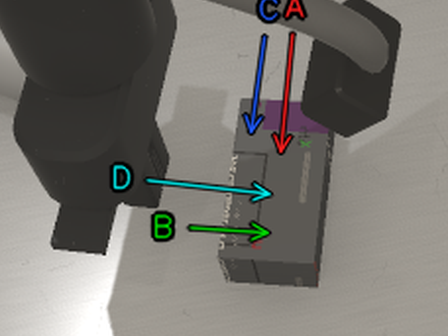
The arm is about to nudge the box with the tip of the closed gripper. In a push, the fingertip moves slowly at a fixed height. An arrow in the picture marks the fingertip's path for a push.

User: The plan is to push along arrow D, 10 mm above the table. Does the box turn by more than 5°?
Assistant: No
